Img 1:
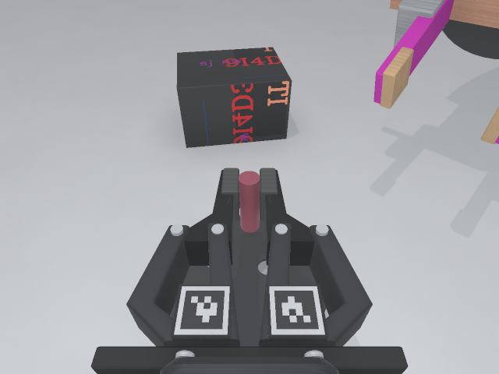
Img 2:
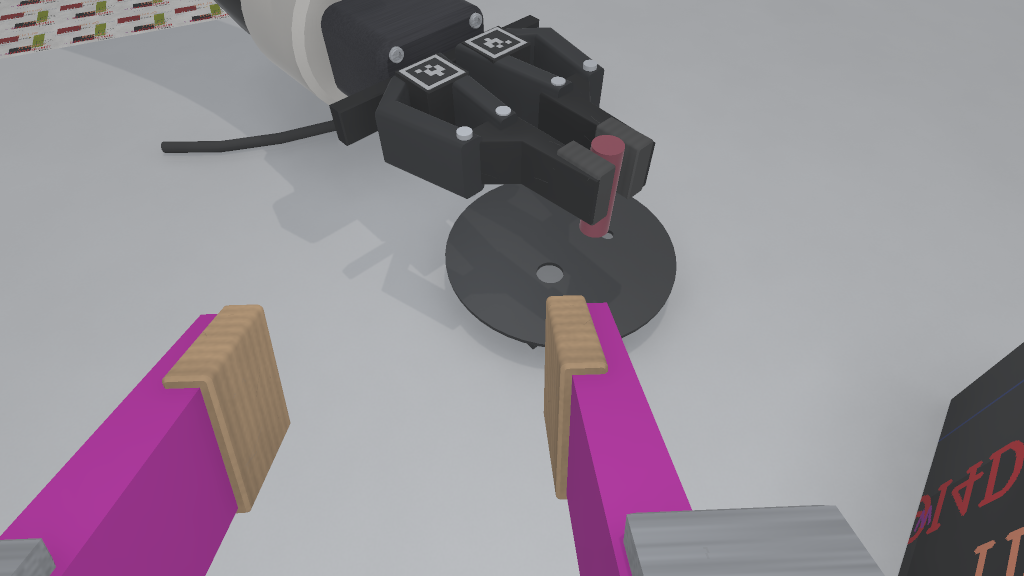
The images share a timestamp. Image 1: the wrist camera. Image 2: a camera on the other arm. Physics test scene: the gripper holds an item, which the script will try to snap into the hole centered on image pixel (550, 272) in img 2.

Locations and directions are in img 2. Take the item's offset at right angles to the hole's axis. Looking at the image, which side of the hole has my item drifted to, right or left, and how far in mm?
Right, 13 mm
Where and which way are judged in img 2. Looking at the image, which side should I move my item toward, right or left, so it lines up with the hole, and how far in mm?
Left, 13 mm
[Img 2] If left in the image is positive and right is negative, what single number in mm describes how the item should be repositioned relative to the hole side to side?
+13 mm
